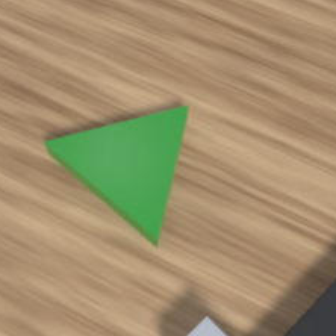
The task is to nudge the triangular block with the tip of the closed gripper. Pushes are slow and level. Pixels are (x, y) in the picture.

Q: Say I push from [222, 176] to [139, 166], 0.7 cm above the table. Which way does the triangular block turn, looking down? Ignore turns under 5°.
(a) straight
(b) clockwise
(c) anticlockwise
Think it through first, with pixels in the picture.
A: In the picture, it goes mostly left.
The center of mass is at [130, 165].
The push's line passes through the center of mass.
Pushing left, through the center of mass, slides it with almost no turn.
Answer: a
